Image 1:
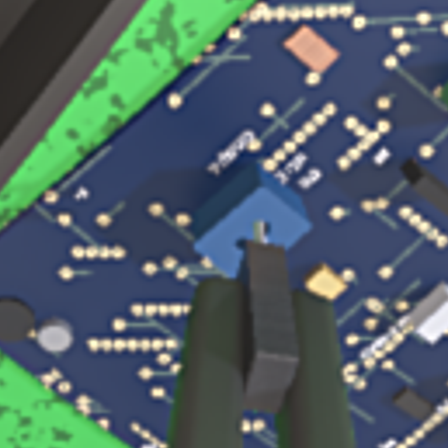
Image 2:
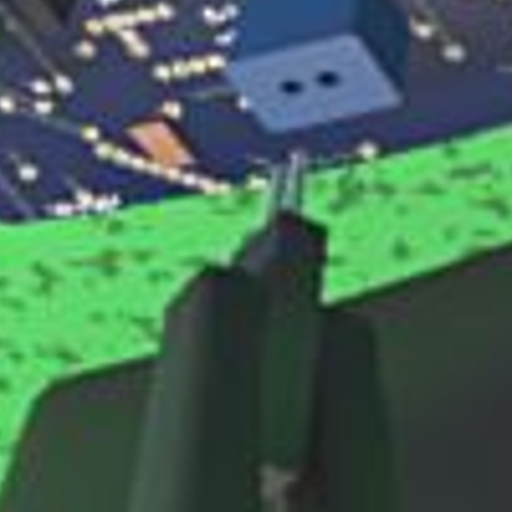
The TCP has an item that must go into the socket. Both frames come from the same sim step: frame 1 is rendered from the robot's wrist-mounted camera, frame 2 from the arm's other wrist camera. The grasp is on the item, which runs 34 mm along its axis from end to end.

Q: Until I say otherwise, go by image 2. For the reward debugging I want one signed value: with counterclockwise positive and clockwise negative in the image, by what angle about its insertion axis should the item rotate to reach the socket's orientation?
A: -31.8°

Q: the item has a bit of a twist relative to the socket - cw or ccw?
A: ccw

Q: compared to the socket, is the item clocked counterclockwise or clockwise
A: counterclockwise

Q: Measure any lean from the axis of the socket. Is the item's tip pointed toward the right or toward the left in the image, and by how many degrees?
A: Toward the left, 4.2°

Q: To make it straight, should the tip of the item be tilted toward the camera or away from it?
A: The tip should be tilted 2.9° toward the camera.

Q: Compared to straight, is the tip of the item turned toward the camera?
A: No

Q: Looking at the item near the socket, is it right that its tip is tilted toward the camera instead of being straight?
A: No

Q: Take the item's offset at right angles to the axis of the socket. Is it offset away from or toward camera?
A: Away

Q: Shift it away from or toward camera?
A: Toward

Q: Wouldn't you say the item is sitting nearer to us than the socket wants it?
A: No
